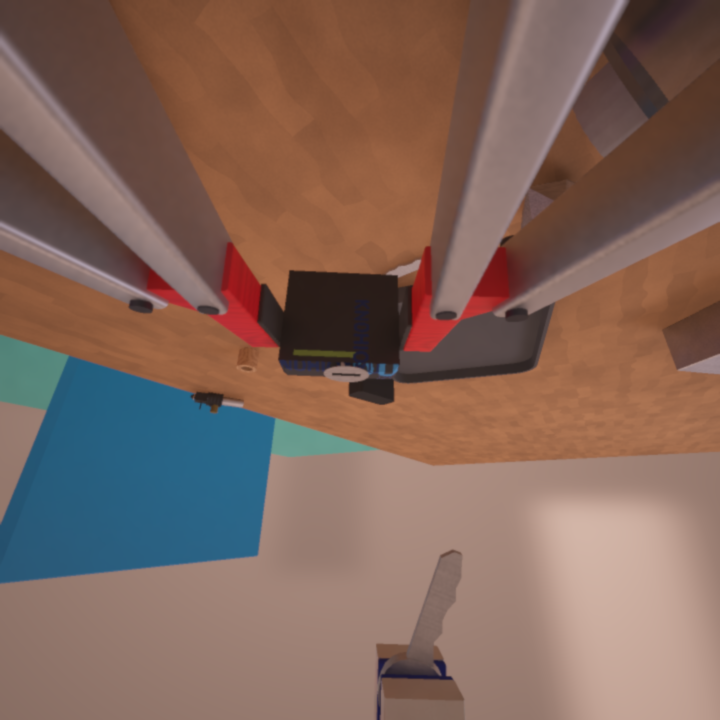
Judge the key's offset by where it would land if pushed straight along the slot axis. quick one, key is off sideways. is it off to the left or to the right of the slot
to the right
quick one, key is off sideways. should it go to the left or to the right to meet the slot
to the left
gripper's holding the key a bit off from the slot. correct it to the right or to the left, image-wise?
to the left
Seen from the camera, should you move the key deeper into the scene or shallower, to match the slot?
Shallower
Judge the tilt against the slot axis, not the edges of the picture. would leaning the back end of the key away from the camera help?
no
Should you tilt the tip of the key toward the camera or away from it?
away
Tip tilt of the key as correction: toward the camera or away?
As correction, the tip should be tilted 18° away from the camera.
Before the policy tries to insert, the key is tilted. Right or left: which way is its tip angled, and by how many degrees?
Right, 21 degrees
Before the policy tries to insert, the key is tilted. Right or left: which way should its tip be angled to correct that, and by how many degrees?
Left, 21 degrees
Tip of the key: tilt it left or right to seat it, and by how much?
Left by 21°
